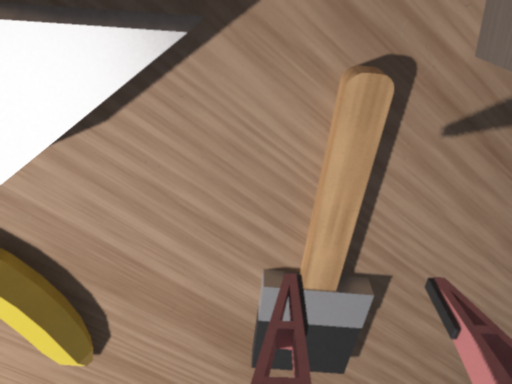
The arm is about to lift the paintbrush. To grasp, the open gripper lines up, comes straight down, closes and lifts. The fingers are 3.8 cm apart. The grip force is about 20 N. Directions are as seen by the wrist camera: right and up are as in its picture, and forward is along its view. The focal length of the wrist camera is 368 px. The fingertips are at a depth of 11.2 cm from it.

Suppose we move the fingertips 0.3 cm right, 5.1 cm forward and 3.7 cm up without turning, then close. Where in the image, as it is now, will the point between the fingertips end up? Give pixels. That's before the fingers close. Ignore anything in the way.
(336, 168)

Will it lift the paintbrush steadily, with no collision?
Yes
